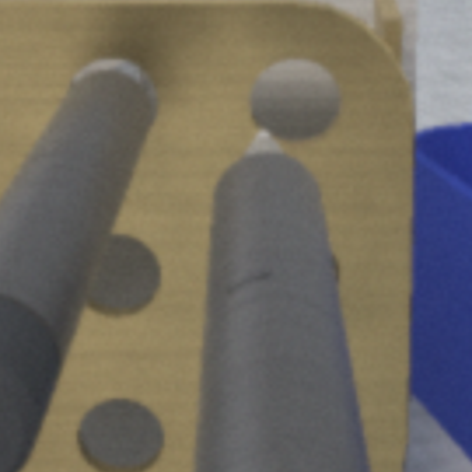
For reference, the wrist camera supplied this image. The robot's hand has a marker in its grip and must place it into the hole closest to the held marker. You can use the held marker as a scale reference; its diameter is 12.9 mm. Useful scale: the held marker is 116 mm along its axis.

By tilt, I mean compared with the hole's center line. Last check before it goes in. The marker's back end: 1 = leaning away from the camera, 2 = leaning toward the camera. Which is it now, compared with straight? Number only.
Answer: 2

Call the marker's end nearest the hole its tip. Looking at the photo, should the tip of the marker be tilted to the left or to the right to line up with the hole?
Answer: To the right.

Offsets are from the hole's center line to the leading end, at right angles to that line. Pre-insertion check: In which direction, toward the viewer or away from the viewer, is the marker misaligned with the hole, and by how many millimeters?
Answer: Away from the viewer, 1.6 mm

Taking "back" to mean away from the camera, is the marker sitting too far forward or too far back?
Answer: too far back

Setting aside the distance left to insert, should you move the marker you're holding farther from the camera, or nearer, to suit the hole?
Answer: Nearer

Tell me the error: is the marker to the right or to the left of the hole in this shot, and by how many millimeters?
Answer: To the left, 4.4 millimeters
